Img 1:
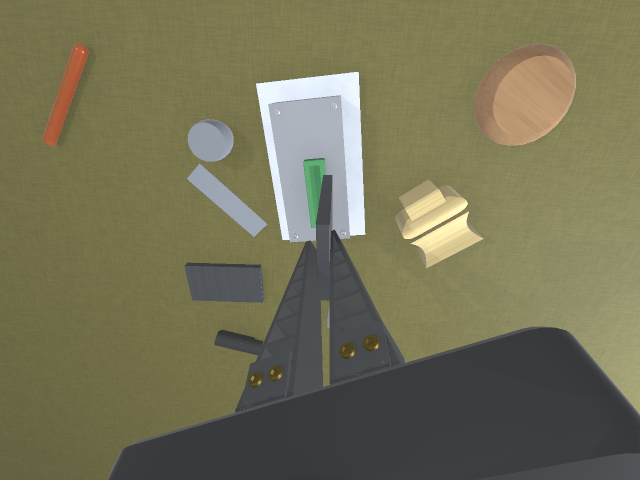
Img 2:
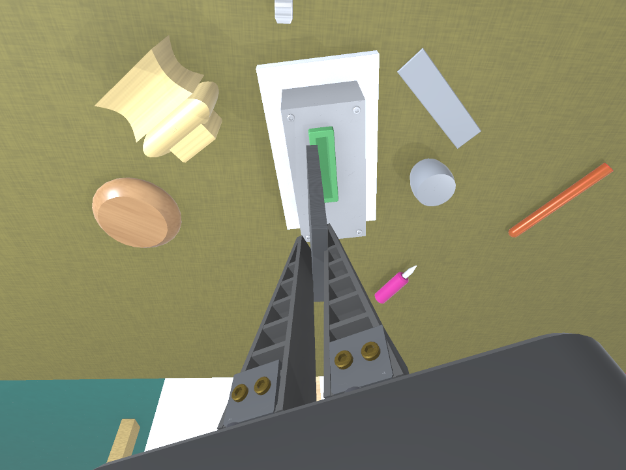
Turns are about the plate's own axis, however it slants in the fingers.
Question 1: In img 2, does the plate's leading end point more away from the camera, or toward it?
away

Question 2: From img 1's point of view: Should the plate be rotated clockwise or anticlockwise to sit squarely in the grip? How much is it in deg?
anticlockwise, 26°

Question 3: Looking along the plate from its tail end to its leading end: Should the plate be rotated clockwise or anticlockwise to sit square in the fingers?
anticlockwise

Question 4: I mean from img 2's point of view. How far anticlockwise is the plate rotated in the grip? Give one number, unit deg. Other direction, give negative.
-26
